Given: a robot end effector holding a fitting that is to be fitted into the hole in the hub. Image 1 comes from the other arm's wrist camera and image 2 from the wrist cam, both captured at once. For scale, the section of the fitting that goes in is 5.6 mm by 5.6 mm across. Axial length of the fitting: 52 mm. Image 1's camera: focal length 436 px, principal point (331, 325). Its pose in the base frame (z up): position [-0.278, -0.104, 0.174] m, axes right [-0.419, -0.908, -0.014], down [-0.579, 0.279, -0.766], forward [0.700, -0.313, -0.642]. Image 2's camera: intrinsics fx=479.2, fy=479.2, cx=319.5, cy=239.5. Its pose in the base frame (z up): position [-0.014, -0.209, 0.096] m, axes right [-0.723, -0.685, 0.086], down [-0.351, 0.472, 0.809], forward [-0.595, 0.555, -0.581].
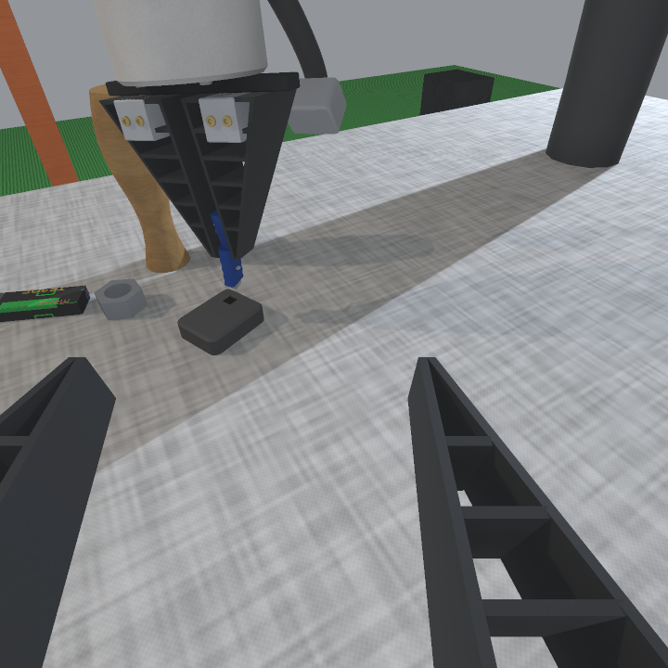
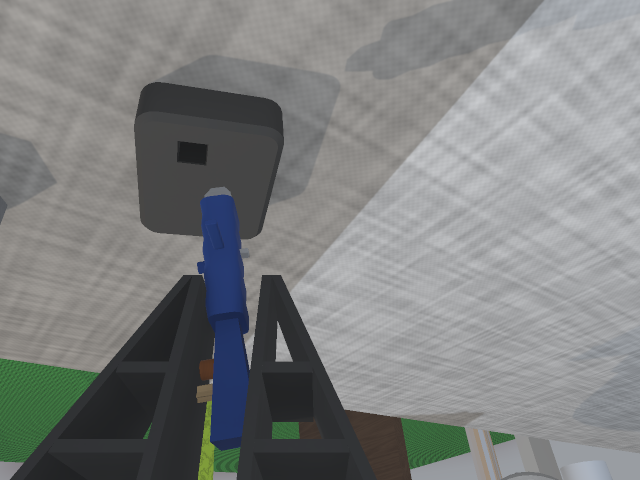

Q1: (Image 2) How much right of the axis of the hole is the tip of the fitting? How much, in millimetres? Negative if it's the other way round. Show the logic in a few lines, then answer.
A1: Tip at (218, 191), hole at (192, 153)
Gap along the axis ≈ 11.7 mm
Pushed straight in, it lands at (220, 154)
Its miss has a component of 28.3 px right
Scale that way ≈ 4.4 px/mm
Offset = 28.3 / 4.4 = 6.4 mm
So: 6.4
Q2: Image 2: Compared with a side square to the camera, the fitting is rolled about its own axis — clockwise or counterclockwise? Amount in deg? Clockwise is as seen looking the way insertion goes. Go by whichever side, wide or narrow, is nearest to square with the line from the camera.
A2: 7 degrees counterclockwise
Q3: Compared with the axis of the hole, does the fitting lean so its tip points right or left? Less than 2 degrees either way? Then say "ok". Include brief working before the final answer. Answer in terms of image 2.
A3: Tip at (218, 191)
50 mm back along its center line: (237, 427)
If it were straight, that would be at (207, 425)
The difference has a component of 31.4 px right
At about 6.17 px/mm, that's 31.4 / 6.17 = 5.1 mm
Its rear end leans asin(5.1 / 50) = 6° that way, so its tip points left
So: left
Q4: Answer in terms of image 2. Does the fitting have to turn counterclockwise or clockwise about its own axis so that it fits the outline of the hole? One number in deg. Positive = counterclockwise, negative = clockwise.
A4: -14
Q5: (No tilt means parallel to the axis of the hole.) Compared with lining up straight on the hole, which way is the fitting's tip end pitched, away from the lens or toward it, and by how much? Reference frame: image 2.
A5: Toward the lens, 4°
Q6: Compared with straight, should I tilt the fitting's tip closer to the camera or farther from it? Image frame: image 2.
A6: Farther from the camera.
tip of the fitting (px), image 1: (235, 287)
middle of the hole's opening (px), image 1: (230, 300)
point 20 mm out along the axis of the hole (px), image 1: (224, 273)
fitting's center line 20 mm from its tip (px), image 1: (230, 261)
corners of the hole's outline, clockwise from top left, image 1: (222, 300), (230, 295), (237, 299), (230, 304)
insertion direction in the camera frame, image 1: [0.01, 0.77, 0.64]
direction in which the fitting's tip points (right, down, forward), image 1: [-0.03, 0.69, 0.73]
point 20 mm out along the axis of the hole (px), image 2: (185, 220)
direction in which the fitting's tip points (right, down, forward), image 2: [-0.17, -0.85, 0.50]
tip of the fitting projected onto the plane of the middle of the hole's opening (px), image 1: (238, 302)
